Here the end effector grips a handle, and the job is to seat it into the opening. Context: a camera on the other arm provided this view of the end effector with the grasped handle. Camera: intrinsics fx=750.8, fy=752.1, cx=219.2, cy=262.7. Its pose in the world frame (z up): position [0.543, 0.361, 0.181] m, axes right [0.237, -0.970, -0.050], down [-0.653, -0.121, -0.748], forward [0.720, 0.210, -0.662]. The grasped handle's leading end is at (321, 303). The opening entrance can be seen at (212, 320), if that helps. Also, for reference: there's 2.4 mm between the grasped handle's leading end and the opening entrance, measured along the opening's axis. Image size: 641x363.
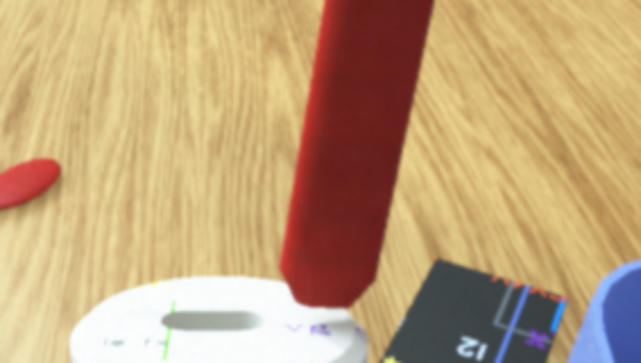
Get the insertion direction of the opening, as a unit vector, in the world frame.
[-0.40, -0.05, -0.92]
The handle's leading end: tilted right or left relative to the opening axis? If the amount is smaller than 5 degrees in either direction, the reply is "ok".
Left
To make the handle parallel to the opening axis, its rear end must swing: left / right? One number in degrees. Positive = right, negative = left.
-7.8
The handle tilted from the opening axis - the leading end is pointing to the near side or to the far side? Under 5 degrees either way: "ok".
ok
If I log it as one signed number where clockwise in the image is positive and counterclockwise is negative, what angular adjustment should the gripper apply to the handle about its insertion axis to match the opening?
13.4°
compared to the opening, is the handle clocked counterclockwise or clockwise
counterclockwise
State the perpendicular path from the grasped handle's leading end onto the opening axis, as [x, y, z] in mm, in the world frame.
[-3.0, 13.3, 0.6]
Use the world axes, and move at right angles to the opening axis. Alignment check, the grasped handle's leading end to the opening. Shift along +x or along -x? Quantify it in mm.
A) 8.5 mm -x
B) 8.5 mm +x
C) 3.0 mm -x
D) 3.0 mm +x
C
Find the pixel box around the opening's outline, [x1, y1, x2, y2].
[159, 309, 266, 332]
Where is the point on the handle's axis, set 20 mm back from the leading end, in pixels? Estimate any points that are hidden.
(352, 144)
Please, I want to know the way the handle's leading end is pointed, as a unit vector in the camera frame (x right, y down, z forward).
[-0.14, 0.94, 0.30]
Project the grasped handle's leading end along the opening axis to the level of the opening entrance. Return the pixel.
(321, 321)
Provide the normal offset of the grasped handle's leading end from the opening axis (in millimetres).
13.6
